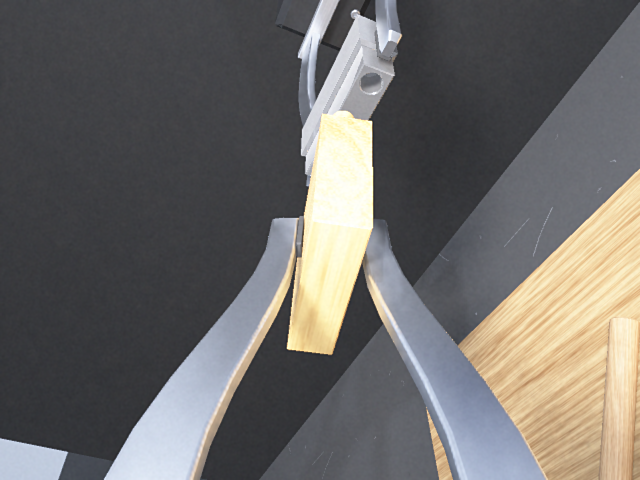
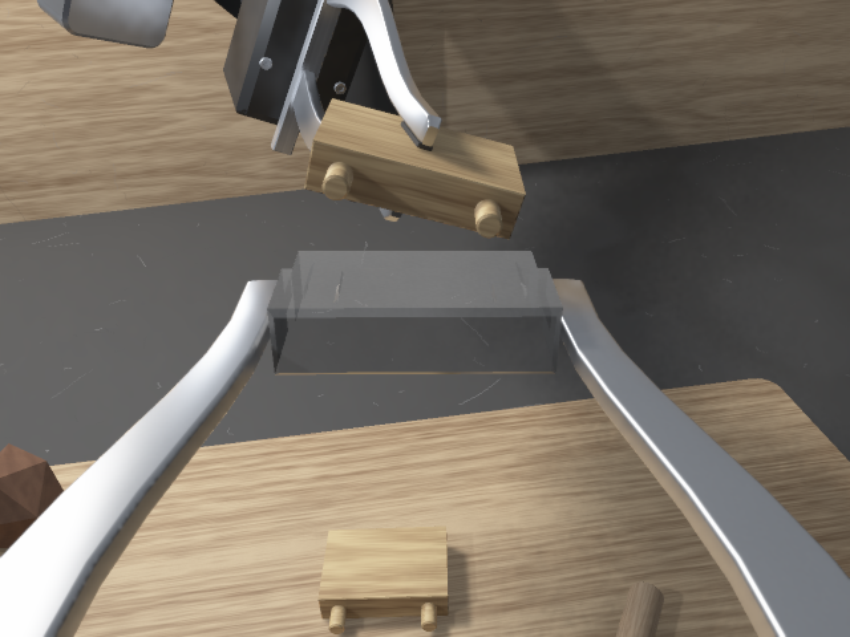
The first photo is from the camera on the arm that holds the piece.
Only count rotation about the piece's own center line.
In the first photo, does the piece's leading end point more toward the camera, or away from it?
away

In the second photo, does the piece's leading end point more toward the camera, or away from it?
toward

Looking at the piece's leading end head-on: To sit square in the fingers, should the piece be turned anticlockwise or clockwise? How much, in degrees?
clockwise, 9°

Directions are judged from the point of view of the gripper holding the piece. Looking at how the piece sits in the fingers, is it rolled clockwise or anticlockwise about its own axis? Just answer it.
clockwise
